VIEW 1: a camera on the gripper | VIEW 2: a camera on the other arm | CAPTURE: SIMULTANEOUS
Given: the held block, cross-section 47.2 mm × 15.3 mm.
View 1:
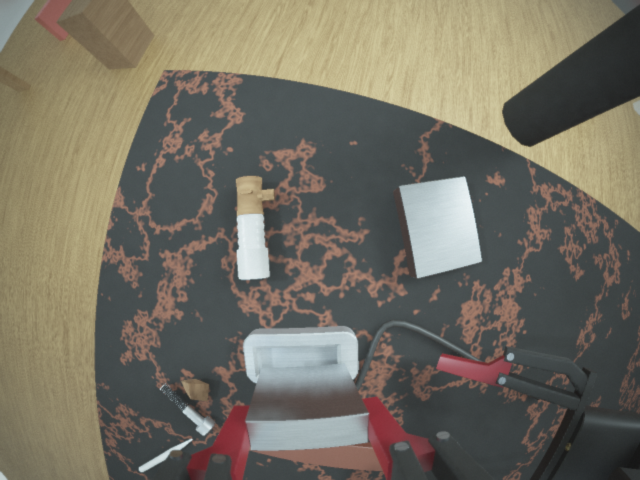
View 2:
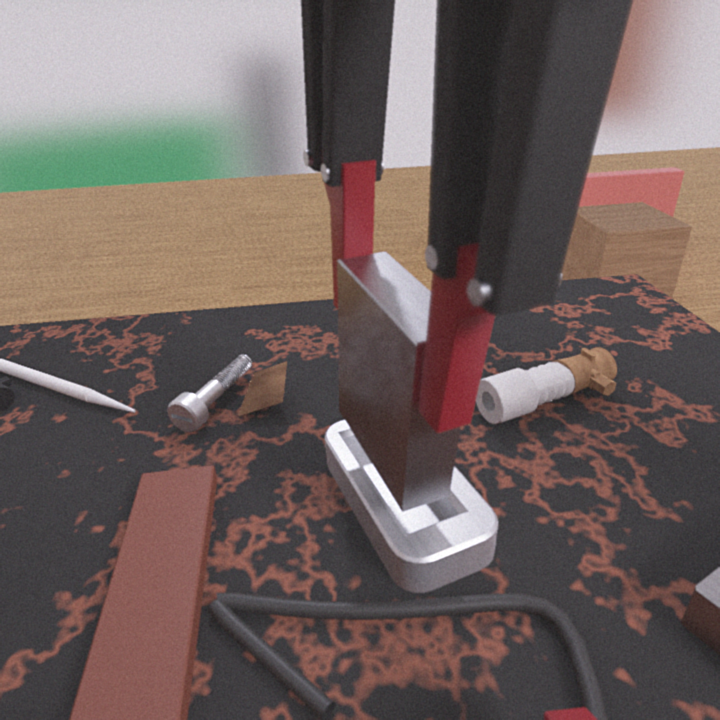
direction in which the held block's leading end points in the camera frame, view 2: [-0.01, 0.82, 0.57]
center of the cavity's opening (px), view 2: (396, 467)
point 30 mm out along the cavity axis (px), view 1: (292, 384)
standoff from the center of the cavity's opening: 12.6 mm
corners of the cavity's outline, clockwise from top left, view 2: (344, 433), (388, 420), (459, 509), (407, 528)
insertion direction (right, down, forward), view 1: [0.00, 0.04, 1.00]
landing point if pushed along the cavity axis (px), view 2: (389, 480)
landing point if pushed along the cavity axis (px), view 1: (305, 369)
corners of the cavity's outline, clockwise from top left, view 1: (255, 349), (337, 347), (338, 373), (258, 375)
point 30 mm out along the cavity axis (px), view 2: (396, 394)
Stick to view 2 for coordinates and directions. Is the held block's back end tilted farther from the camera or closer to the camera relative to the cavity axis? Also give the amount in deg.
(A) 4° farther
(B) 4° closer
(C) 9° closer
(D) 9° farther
B
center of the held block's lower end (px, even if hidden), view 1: (303, 378)
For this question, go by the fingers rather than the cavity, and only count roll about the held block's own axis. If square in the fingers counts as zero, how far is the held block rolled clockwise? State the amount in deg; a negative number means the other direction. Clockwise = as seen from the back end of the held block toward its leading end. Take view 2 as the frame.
0
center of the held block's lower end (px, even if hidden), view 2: (389, 451)
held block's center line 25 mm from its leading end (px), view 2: (393, 388)
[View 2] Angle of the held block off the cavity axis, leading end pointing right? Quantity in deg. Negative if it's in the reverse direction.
-3
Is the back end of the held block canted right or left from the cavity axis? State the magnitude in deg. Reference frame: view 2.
3° right
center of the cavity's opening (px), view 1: (297, 362)
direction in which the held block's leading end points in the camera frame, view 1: [-0.08, 0.06, 0.99]
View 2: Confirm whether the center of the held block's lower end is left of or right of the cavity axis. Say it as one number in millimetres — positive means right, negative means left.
-2.3
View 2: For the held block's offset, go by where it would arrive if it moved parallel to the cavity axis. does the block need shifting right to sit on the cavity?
yes
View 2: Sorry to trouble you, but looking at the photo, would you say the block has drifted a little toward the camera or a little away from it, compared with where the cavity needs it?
toward
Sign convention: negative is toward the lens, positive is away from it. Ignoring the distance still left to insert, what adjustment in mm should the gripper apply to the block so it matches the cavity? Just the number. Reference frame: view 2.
6.2
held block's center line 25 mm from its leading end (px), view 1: (305, 398)
